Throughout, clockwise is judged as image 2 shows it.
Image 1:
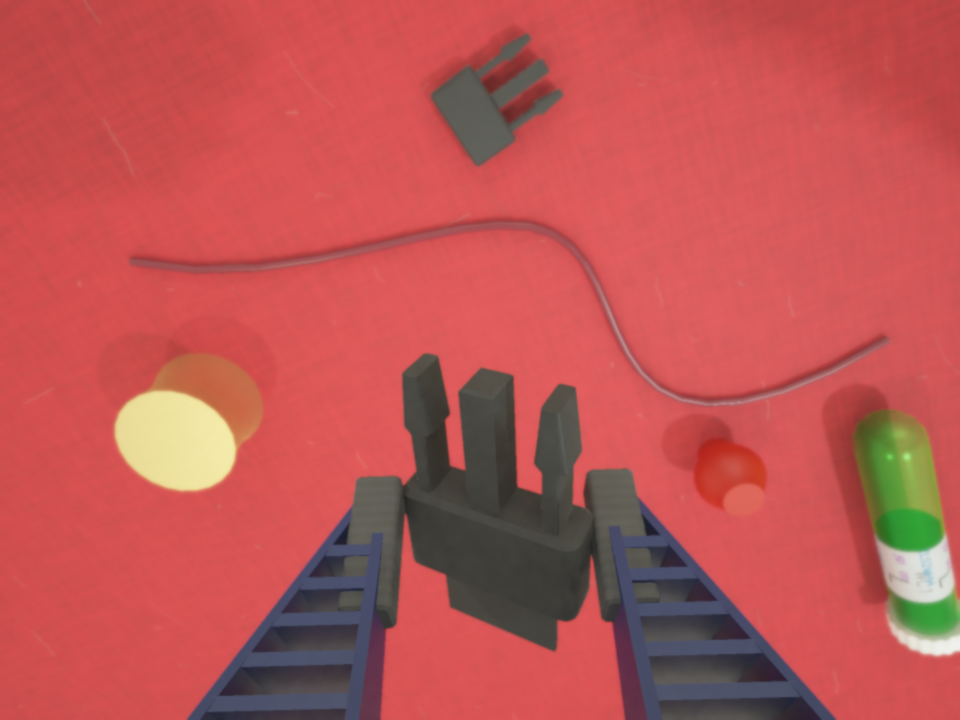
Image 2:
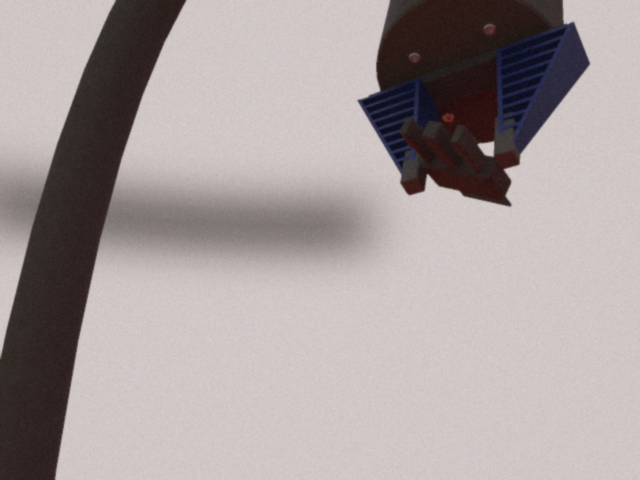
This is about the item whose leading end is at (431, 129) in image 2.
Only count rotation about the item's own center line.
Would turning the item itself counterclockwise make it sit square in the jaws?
Yes

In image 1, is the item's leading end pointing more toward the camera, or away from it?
Toward

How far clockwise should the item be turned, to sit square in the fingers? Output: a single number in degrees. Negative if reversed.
-28
